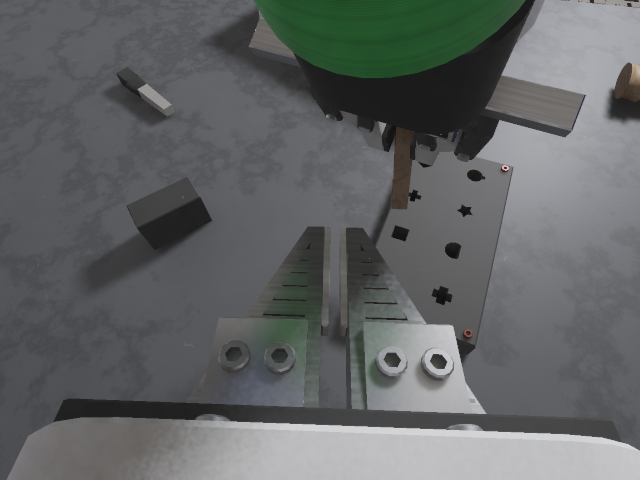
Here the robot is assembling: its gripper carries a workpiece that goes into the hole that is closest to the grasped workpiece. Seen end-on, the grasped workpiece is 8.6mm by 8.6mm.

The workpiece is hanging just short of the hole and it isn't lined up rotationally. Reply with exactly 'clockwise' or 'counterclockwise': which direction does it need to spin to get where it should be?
clockwise
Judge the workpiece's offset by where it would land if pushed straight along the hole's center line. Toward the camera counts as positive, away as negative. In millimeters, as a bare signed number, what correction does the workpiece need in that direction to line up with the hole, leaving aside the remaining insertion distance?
2.9
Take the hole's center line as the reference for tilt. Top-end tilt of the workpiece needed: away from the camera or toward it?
The top end needs tilting 7° toward the camera.
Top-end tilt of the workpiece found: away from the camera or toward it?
The top end is tilted 7° away from the camera.
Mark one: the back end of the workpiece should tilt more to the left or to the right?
right
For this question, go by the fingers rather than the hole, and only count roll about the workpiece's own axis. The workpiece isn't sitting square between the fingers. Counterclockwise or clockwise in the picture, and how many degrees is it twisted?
Counterclockwise, 18°
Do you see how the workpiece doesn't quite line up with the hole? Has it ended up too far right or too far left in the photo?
It's ended up too far left.
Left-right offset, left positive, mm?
4.6 mm
